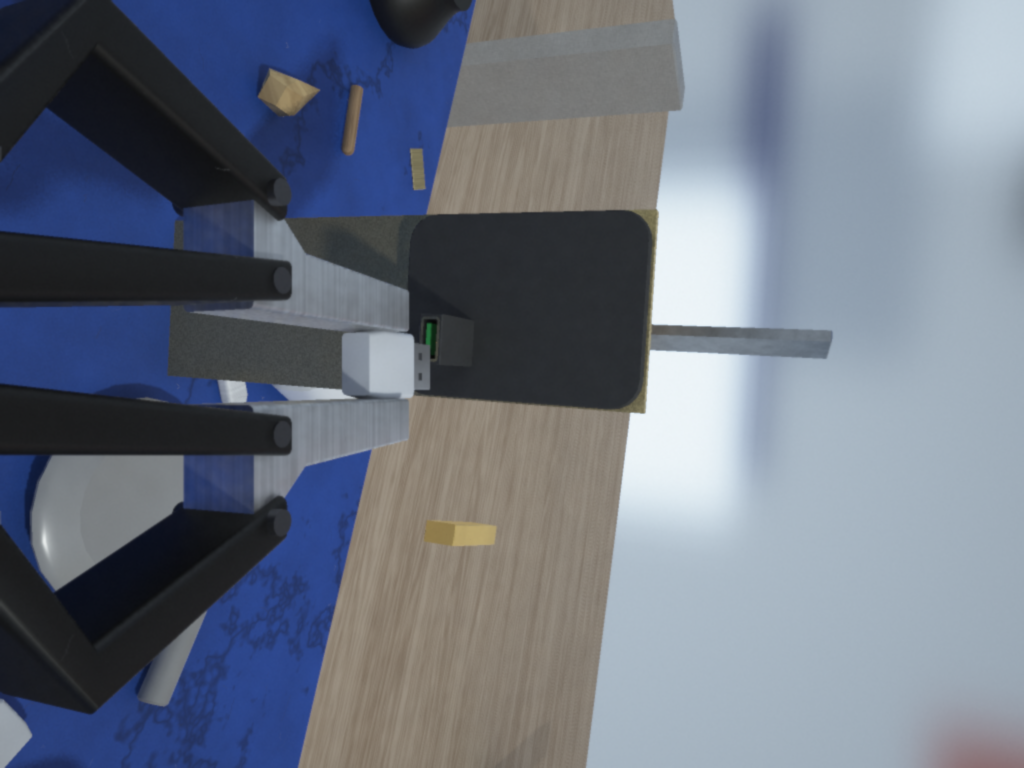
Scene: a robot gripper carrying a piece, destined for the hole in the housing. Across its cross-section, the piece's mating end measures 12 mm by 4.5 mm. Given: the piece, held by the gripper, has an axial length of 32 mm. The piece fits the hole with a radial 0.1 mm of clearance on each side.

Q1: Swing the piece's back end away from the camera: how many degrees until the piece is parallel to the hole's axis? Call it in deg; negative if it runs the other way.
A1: -0.2
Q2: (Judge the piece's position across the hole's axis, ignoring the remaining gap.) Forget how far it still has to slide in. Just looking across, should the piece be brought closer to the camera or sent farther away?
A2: farther away
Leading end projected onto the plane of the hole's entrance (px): (459, 368)
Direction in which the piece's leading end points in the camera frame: [0.35, 0.00, 0.94]
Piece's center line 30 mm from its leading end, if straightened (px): (360, 364)
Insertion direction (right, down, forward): [0.35, 0.00, 0.94]
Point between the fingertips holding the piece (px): (380, 365)
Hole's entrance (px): (429, 338)
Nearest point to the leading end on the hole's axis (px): (389, 333)
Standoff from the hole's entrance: 23.9 mm
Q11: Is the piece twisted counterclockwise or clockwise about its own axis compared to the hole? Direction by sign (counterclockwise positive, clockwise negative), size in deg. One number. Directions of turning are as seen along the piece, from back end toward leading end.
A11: 3.7
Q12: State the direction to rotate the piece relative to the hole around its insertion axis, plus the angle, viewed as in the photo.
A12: clockwise, 3.7°
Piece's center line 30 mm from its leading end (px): (360, 364)
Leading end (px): (422, 367)
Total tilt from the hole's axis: 0.2°
